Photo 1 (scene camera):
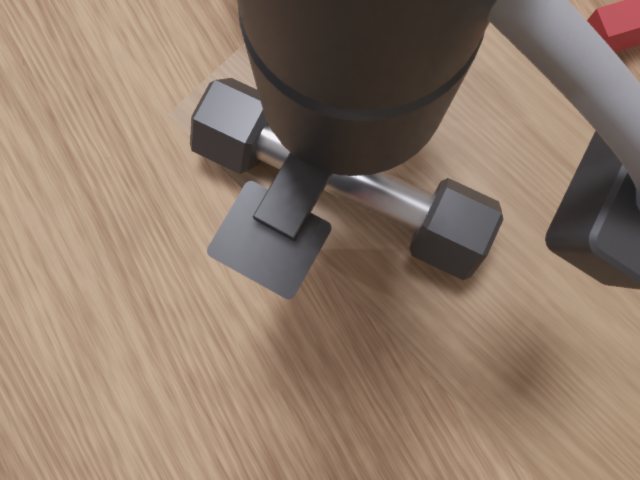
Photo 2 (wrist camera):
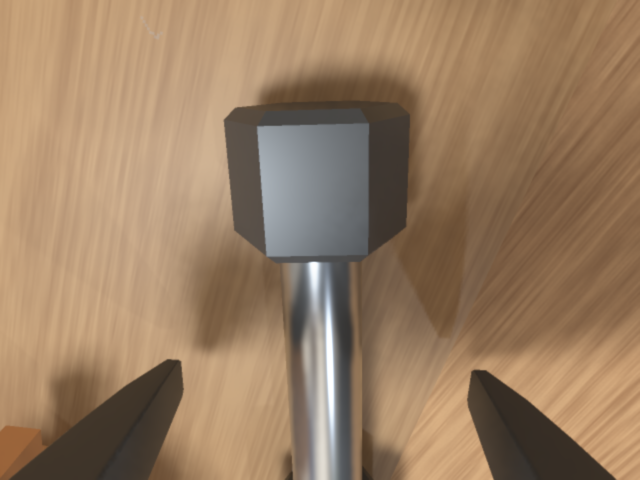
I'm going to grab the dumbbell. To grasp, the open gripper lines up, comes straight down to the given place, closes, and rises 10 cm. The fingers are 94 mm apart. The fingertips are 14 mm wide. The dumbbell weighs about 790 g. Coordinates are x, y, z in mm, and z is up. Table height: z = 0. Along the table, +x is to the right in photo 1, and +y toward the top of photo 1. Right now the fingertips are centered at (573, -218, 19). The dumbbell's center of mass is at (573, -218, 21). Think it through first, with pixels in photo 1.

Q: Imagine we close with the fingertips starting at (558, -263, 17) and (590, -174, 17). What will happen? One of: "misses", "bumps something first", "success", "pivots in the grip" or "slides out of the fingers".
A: Open fingertips: (317, 255) and (372, 103)
Their height above the table: 17 mm
Way in: clear.
The fingers overlap it by 16 mm from their tips.
Width at the pads: 25 mm
Once gripped, the pads press on it about 5° from head-on.
Weight: about 790 g
Center of mass: (343, 176), 1 mm horizontally from the middle of where it's gripped
The pads can hold that.
Answer: success
